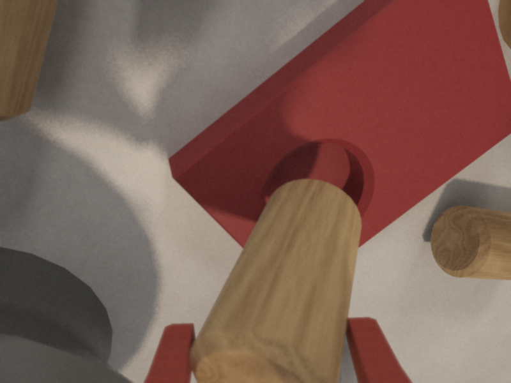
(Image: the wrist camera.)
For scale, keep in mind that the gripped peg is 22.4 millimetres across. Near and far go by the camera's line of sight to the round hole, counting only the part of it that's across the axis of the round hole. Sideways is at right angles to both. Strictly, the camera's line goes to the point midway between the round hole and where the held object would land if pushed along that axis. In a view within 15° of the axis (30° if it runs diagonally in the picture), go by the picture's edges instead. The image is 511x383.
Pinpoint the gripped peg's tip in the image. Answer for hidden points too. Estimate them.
[313, 216]
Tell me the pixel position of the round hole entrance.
[319, 197]
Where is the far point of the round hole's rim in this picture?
[344, 228]
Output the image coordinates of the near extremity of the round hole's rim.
[289, 161]
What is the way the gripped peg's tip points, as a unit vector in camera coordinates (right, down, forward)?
[0.30, -0.51, 0.81]
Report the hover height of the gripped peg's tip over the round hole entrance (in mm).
7.7
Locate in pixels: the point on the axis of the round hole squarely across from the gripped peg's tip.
[332, 211]
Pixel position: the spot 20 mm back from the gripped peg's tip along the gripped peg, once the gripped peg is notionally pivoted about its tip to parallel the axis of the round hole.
[354, 267]
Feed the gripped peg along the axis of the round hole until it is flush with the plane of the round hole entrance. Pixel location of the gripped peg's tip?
[301, 201]
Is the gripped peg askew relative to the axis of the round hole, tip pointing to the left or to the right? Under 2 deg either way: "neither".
right
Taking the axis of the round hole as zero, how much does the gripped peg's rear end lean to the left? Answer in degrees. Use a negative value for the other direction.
28
